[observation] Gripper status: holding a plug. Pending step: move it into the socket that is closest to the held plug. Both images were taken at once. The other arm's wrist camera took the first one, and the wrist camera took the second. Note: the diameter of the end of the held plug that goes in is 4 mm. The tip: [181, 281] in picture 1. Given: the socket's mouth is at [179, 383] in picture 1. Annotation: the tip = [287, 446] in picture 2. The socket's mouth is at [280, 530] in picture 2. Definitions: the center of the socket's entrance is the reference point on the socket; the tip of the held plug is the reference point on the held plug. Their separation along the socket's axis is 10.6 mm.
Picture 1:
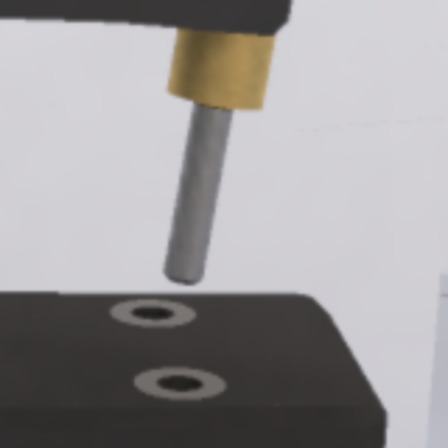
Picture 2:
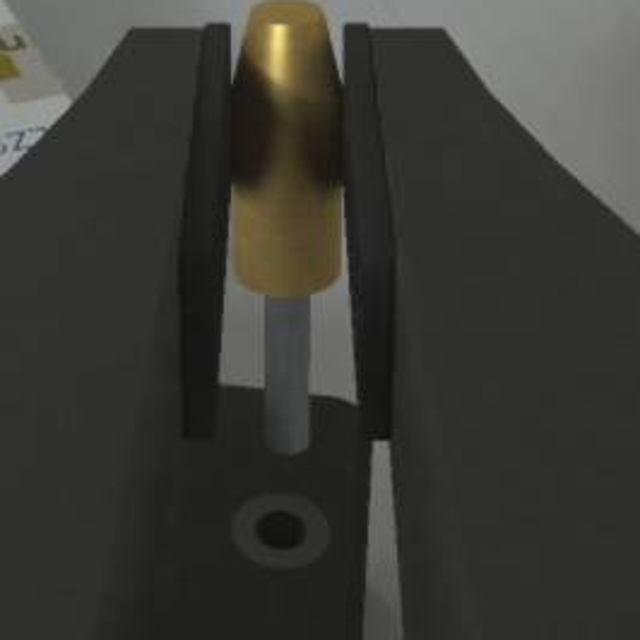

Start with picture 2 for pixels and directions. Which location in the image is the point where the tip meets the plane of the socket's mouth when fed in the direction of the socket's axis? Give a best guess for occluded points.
[279, 532]

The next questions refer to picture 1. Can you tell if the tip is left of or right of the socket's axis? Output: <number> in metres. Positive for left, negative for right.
0.000

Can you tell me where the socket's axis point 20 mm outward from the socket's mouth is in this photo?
[188, 188]

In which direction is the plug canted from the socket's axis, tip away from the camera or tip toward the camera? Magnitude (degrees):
toward, 6°

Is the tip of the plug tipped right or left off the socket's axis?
left

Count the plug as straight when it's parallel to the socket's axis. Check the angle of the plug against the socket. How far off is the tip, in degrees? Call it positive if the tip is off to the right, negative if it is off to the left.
-8°

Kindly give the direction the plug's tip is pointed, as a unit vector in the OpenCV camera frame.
[-0.18, 0.94, 0.28]

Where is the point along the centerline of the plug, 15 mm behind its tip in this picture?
[209, 130]

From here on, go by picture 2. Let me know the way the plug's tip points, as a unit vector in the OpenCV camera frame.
[0.00, 0.95, 0.32]

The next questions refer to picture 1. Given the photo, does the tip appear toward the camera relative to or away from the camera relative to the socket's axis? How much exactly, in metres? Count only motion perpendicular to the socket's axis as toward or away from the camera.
0.000 m

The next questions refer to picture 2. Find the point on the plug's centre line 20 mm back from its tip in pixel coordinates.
[287, 248]

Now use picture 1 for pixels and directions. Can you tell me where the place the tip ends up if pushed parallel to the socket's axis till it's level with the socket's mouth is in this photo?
[177, 383]

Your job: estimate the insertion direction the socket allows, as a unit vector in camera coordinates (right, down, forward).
[-0.05, 0.92, 0.38]

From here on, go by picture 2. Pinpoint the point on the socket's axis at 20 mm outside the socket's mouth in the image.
[295, 363]
